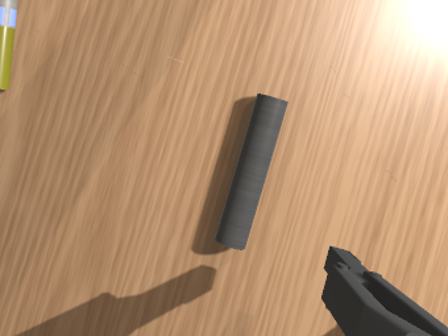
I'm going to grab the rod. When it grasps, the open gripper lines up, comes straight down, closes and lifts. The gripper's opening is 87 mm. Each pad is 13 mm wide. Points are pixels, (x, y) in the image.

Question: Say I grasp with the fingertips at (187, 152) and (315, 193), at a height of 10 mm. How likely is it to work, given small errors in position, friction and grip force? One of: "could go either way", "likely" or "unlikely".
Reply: likely
